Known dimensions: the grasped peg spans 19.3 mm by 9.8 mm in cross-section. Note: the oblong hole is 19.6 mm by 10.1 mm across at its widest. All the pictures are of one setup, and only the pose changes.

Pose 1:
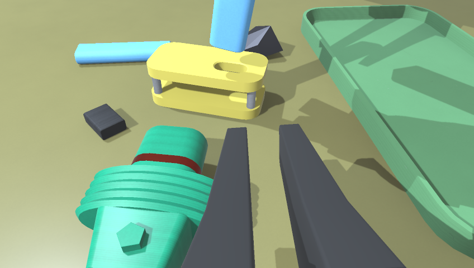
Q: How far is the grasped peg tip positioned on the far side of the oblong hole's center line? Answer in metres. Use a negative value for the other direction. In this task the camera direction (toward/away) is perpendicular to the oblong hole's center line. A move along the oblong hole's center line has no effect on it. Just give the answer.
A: -0.0065
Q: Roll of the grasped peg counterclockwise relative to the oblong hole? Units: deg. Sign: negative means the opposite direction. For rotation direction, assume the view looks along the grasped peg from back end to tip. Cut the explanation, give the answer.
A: +2
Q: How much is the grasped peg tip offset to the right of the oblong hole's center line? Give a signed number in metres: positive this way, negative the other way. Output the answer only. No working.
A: -0.0021
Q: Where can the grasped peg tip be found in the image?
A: (227, 45)
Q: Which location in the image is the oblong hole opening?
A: (230, 66)
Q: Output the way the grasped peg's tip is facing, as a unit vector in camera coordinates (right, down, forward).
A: [-0.16, 0.70, 0.70]

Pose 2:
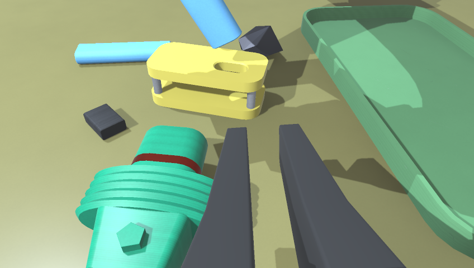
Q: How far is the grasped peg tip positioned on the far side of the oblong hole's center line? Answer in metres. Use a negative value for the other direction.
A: -0.0016
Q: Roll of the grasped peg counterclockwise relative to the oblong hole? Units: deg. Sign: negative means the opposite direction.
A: -2
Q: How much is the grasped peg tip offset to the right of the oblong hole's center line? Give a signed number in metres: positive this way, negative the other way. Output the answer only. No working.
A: -0.0021
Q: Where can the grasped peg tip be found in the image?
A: (227, 40)
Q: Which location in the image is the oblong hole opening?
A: (230, 66)
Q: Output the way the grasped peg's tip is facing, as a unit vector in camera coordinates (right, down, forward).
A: [0.52, 0.69, 0.51]

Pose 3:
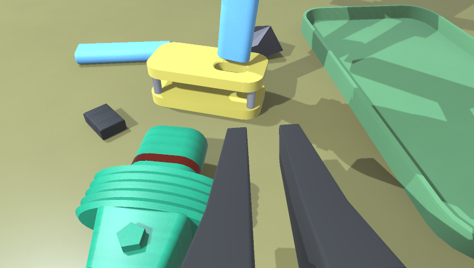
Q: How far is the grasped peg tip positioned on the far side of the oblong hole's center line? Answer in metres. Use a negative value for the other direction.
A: +0.0047
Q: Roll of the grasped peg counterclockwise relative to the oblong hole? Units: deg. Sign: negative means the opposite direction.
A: 0
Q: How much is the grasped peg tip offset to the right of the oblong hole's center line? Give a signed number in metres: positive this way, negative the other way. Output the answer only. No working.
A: +0.0014
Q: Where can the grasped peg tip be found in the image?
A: (233, 57)
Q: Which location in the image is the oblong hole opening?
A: (230, 66)
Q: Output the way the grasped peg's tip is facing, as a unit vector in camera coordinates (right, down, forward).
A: [-0.11, 0.72, 0.68]

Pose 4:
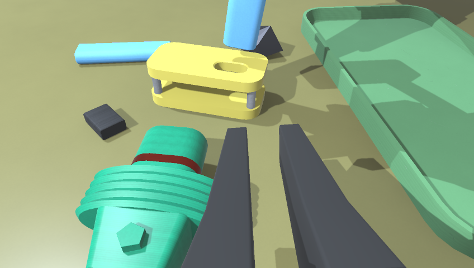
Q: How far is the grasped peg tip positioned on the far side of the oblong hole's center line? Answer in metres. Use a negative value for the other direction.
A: +0.0084
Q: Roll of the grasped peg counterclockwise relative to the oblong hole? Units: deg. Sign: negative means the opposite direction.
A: +8
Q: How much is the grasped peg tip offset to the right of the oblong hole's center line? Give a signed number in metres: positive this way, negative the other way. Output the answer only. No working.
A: +0.0047
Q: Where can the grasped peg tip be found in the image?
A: (239, 44)
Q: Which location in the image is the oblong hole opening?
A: (230, 66)
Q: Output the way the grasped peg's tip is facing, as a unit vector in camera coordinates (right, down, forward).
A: [-0.15, 0.70, 0.69]

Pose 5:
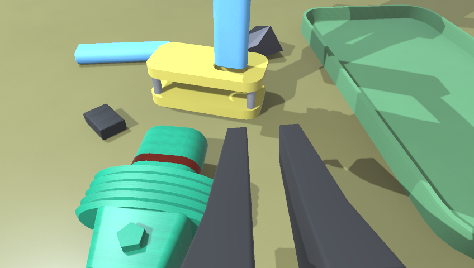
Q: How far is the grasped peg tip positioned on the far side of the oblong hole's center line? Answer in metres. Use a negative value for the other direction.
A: 0.0000
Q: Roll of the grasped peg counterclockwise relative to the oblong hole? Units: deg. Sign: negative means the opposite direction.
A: 0
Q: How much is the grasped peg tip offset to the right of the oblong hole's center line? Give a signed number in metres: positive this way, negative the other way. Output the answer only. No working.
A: 0.0000
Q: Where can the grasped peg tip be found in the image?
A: (230, 64)
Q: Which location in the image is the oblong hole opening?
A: (230, 66)
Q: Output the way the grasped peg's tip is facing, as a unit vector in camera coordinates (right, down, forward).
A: [-0.03, 0.74, 0.67]

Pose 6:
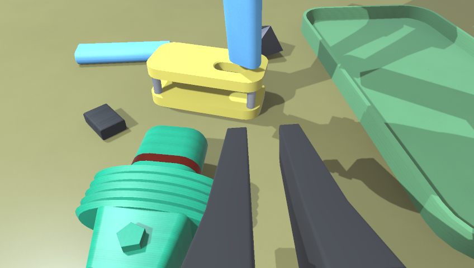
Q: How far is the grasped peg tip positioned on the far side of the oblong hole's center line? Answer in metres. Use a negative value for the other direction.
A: -0.0010
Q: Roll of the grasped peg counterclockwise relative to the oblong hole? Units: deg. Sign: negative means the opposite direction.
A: -15
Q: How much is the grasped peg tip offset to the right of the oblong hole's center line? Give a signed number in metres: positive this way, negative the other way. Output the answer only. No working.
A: +0.0080
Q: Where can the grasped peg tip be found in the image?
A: (245, 60)
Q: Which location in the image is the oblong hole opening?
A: (230, 66)
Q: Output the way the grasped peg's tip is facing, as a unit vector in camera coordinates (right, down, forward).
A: [0.05, 0.50, 0.86]

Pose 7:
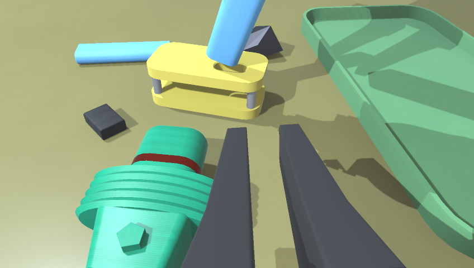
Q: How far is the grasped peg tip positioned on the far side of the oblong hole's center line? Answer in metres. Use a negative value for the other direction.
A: +0.0014
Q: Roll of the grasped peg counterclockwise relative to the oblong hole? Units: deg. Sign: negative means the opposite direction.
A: +4
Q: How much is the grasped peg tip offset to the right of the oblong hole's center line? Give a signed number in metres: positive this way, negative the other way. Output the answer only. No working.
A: -0.0052
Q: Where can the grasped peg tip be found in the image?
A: (221, 57)
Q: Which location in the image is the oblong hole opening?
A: (230, 66)
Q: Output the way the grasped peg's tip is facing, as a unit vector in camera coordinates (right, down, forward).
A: [-0.30, 0.53, 0.79]

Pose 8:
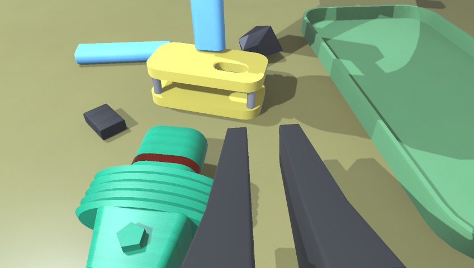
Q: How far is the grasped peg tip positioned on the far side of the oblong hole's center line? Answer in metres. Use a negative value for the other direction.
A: +0.0198
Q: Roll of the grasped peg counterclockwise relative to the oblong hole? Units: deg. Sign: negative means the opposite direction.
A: 0
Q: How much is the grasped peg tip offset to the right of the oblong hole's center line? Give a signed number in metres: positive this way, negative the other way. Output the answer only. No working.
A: -0.0121
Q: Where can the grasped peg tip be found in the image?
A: (210, 48)
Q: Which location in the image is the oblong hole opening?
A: (230, 66)
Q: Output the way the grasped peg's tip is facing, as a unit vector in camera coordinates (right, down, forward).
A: [0.03, 0.82, 0.57]
